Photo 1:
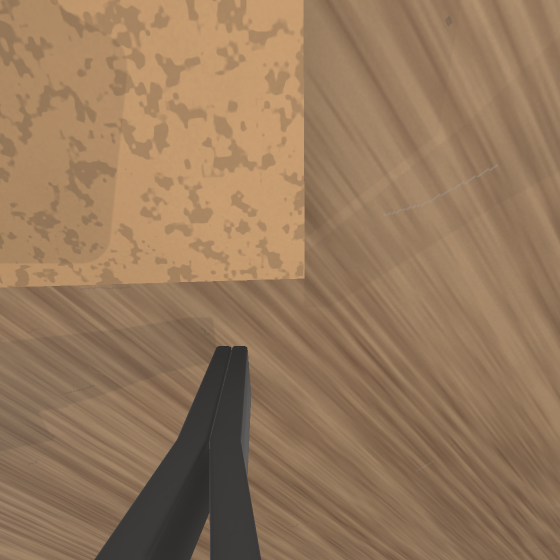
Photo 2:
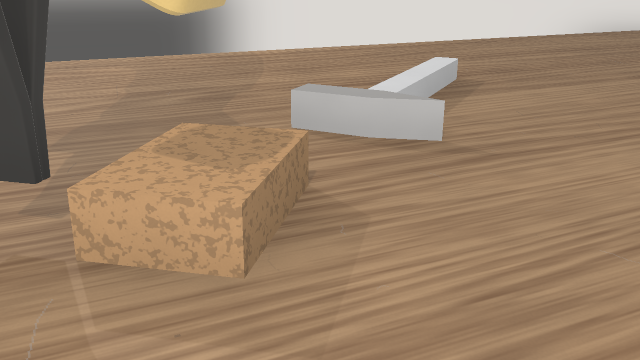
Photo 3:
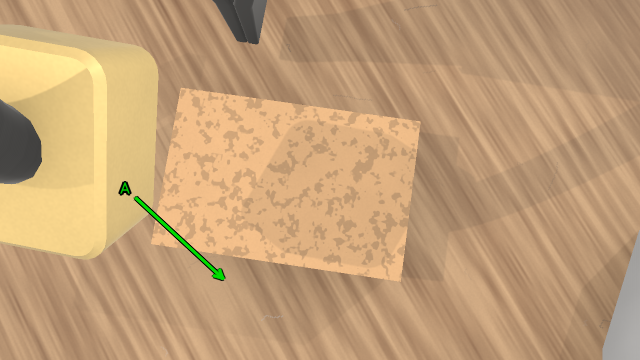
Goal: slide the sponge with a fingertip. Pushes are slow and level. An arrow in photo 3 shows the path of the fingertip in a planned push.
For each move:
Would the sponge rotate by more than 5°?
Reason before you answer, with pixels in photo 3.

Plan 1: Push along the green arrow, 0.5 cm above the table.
Center of mass: (290, 185)
Path: (136, 198) to (222, 278)
Looking along the push, its line passes 4.6 cm right of the center of mass.
Pushing on the right turns it counterclockwise.
Answer: Yes
